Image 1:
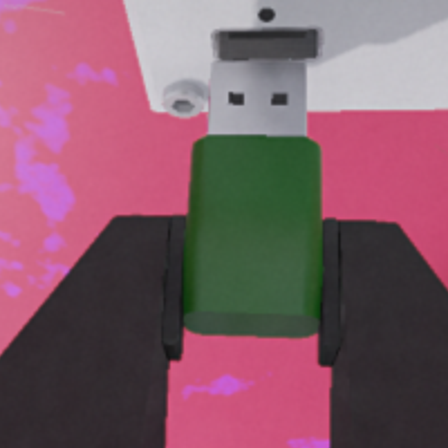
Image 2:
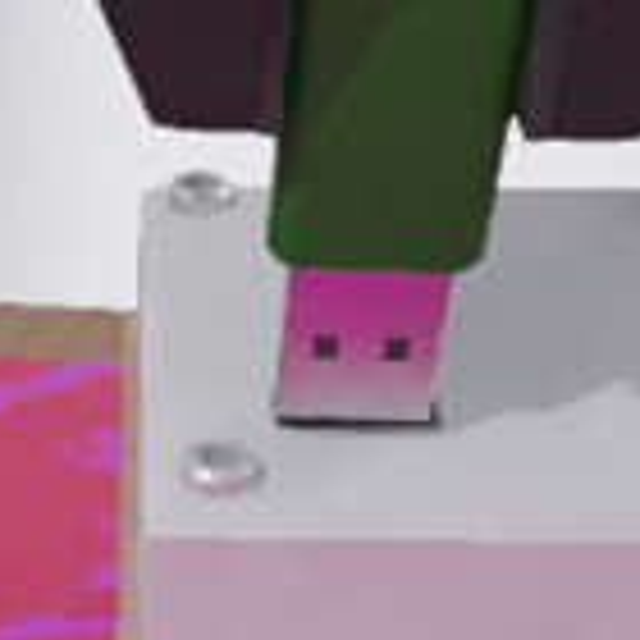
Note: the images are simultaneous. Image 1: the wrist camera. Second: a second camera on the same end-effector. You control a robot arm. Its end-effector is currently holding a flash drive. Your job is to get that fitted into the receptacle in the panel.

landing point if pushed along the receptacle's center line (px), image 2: (345, 428)
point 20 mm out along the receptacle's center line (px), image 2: (397, 137)
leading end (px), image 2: (349, 405)
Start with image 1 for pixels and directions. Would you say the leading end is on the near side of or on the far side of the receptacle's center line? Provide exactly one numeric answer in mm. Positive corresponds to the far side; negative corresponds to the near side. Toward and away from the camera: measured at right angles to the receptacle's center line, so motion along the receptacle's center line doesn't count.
+2.9
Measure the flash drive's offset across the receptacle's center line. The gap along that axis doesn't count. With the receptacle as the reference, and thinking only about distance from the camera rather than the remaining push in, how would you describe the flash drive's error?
Further from the camera than the target
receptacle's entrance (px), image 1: (267, 45)
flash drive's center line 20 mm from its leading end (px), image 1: (254, 211)
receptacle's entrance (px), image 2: (355, 409)
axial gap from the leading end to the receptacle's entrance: 2.0 mm
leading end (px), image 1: (258, 72)
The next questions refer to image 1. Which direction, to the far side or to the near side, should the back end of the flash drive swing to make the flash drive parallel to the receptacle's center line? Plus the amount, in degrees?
0°
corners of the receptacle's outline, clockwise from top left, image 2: (274, 391), (430, 393), (438, 428), (278, 426)
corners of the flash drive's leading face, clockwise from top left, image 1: (210, 60), (307, 61), (304, 84), (212, 83)
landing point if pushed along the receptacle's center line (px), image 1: (258, 60)
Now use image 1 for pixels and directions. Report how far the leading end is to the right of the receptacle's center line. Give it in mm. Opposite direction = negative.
-1.0
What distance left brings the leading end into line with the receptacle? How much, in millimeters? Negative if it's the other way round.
-1.0
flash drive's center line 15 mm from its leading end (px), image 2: (379, 201)
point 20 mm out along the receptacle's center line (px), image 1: (263, 184)
